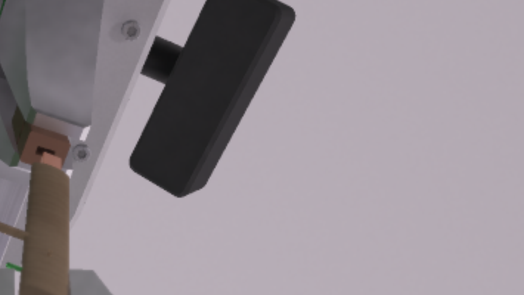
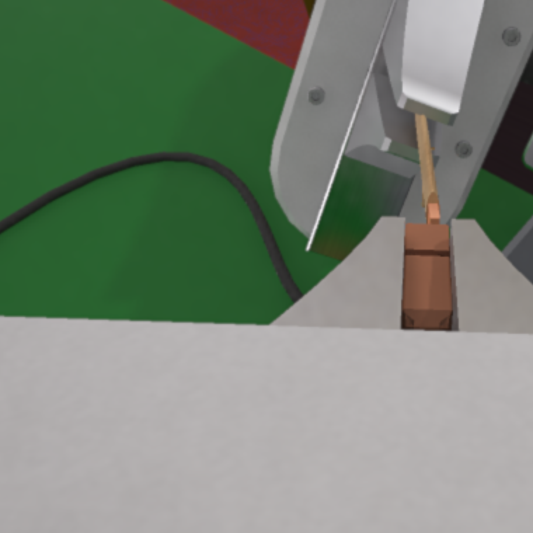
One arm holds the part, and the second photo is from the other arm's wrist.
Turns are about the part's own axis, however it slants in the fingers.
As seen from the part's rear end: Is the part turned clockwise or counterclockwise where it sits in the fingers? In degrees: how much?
clockwise, 20.2°
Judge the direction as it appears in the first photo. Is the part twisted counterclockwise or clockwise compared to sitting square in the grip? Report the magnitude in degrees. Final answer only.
clockwise, 20.2°
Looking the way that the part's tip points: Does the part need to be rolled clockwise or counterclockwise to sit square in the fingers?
counterclockwise
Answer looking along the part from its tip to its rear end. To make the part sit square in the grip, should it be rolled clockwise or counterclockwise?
clockwise
